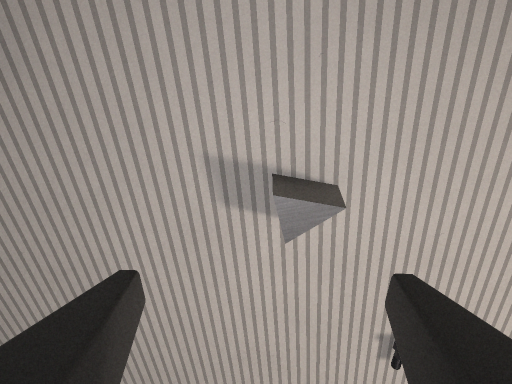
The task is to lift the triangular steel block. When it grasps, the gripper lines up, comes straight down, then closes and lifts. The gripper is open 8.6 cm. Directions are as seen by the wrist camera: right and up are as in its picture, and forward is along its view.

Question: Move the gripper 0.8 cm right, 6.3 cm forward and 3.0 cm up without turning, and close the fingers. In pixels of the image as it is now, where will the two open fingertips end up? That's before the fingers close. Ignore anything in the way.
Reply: [195, 197] and [356, 198]

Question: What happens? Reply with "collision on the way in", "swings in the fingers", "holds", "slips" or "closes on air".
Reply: closes on air
